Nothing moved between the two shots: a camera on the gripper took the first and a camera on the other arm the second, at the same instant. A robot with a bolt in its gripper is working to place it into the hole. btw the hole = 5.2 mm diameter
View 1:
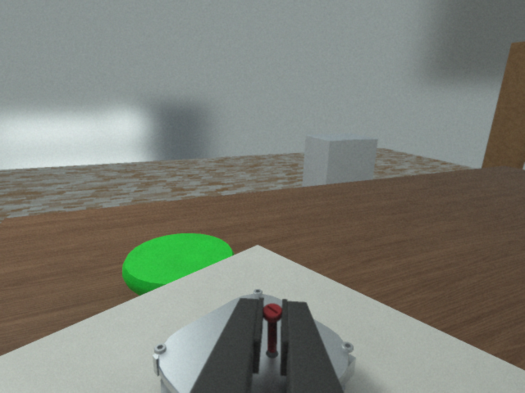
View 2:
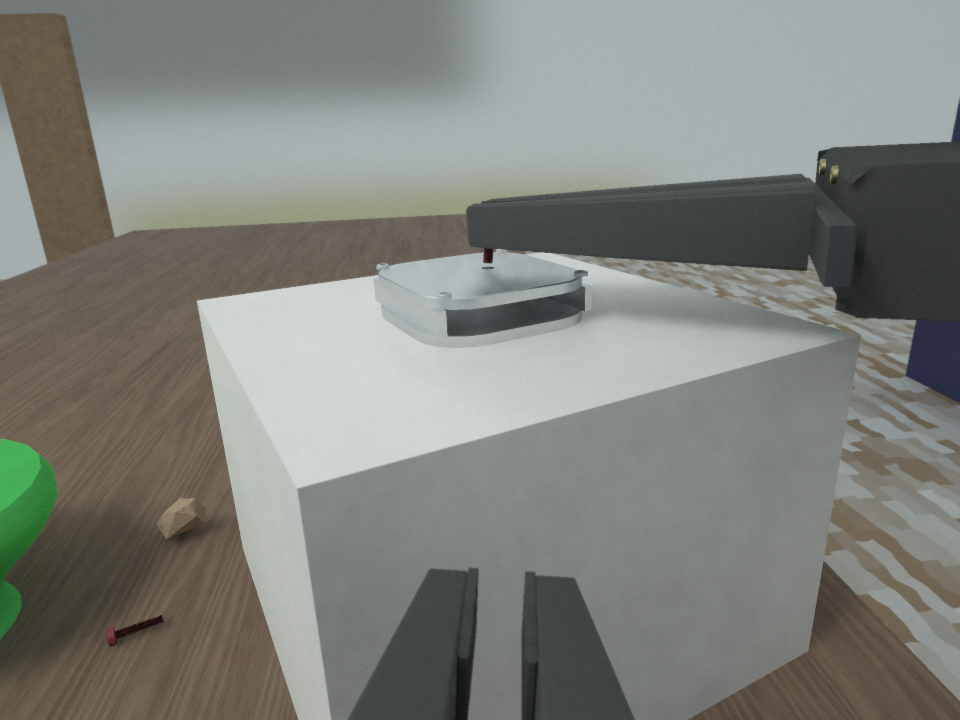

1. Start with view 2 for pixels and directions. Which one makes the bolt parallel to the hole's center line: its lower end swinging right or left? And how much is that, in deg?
Right, 6°
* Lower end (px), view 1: (272, 349)
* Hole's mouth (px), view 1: (272, 353)
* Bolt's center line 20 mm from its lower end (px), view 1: (272, 312)
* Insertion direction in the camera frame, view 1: [-0.02, 0.95, 0.31]
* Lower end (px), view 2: (487, 262)
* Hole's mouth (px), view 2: (487, 267)
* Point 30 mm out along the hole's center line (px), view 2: (485, 187)
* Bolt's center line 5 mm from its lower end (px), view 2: (488, 249)
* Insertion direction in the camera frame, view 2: [0.04, 0.94, 0.34]
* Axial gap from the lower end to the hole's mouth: 2.1 mm
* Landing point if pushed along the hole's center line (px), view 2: (487, 267)
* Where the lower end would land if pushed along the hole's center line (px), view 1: (272, 353)
